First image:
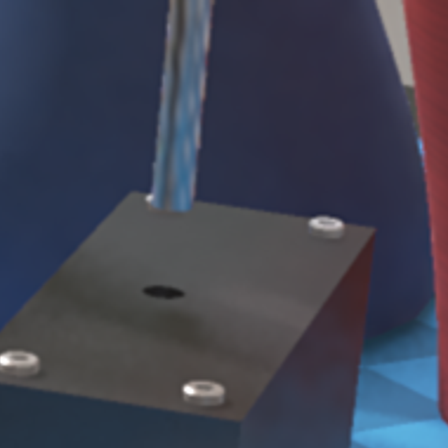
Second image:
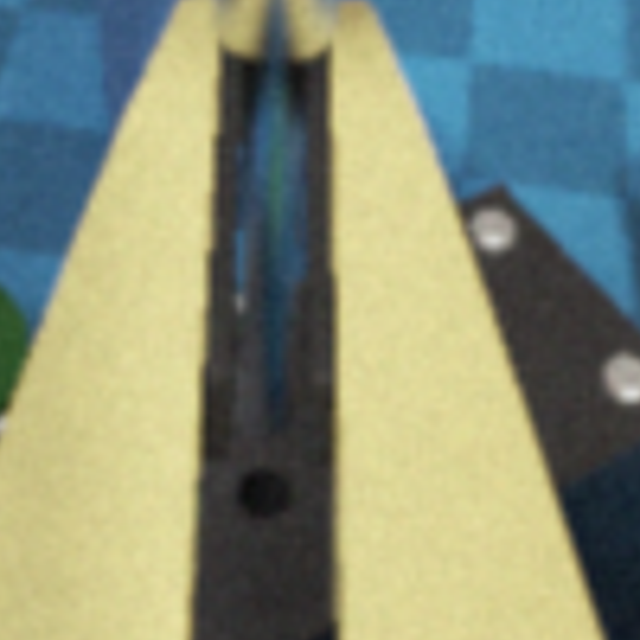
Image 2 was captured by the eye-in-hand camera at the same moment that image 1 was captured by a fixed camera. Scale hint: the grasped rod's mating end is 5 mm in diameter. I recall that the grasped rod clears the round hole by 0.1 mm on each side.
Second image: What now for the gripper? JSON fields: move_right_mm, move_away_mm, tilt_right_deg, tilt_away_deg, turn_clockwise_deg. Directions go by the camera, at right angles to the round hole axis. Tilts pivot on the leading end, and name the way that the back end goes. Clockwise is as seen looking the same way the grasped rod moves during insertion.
{"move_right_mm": 0.0, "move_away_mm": 0.0, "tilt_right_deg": 0, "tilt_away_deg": 0, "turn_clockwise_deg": 0}
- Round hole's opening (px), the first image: (163, 292)
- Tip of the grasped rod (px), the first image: (172, 205)
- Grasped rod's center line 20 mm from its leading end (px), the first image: (187, 41)
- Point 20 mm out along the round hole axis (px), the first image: (178, 131)
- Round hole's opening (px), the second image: (263, 493)
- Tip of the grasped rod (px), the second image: (265, 412)
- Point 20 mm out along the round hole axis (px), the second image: (267, 341)
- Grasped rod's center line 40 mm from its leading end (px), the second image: (274, 72)
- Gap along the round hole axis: 10.9 mm
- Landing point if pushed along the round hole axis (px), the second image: (263, 493)
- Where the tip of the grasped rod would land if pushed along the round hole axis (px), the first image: (163, 292)
